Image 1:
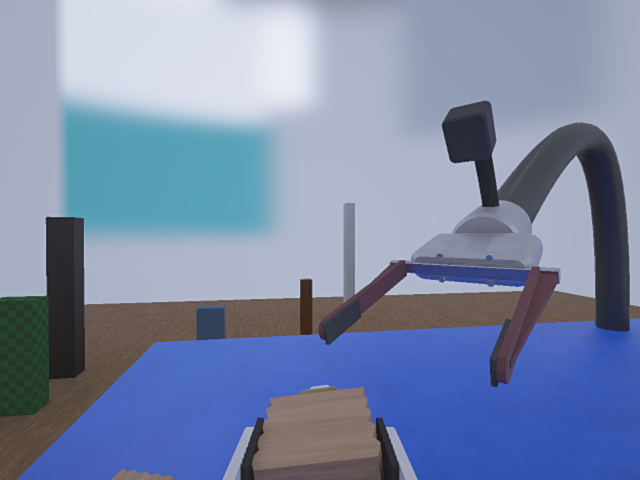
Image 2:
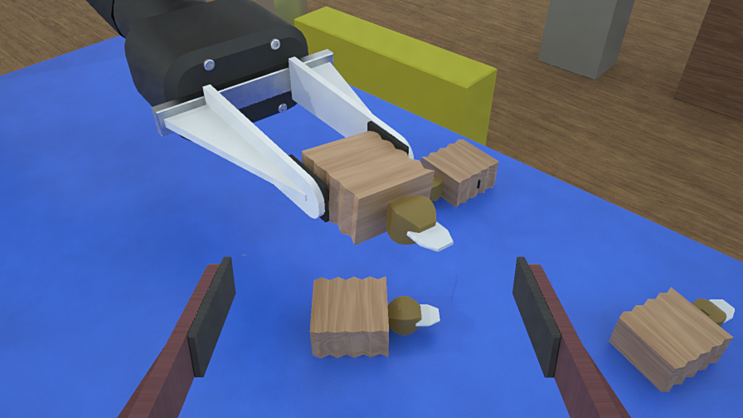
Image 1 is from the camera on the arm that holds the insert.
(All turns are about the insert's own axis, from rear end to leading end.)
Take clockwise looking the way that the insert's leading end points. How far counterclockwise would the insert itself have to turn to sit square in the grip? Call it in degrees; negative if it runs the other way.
-7
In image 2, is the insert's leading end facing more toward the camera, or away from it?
toward
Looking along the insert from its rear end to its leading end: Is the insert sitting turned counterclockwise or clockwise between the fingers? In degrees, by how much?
counterclockwise, 7°
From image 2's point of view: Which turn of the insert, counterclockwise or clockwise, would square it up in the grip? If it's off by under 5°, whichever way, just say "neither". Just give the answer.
counterclockwise
